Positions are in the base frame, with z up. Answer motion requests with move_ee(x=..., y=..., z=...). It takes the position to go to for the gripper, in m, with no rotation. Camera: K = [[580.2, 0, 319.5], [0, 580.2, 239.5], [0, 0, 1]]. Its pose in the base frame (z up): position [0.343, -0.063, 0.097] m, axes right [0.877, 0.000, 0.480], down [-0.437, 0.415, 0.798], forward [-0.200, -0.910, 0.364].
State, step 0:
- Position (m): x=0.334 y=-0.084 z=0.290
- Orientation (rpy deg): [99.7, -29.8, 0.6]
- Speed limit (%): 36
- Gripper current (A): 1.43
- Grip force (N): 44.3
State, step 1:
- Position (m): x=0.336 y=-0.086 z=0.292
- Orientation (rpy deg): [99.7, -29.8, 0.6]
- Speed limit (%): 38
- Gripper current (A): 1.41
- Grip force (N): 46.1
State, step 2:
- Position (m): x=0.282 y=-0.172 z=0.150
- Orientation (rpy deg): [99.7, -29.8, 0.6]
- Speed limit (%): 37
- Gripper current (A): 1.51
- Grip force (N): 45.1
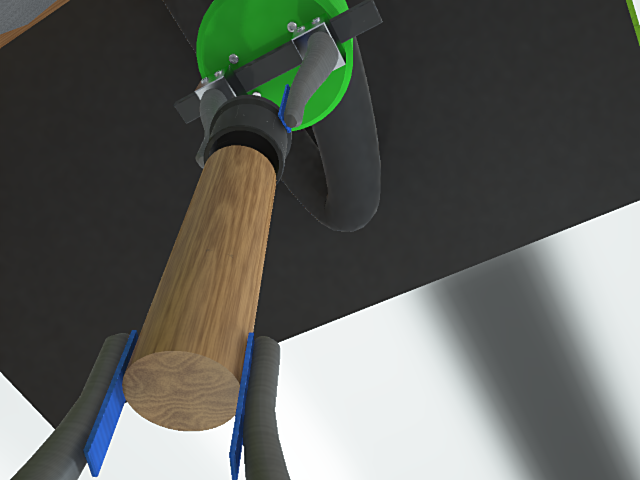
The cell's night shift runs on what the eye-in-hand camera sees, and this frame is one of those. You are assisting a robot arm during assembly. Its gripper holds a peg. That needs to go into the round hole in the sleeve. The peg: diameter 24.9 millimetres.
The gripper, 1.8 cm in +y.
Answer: move_ee(x=0.282, y=-0.154, z=0.150)

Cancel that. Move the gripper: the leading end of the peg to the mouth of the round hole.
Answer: move_ee(x=0.283, y=-0.184, z=0.148)

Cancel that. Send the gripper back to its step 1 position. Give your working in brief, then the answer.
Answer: Now at x=0.282 y=-0.172 z=0.150
Move by x=0.054 y=0.086 z=0.142
x: 0.282 + 0.054 = 0.336
y: -0.172 + 0.086 = -0.086
z: 0.150 + 0.142 = 0.292
=> move_ee(x=0.336, y=-0.086, z=0.292)

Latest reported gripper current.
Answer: 1.51 A
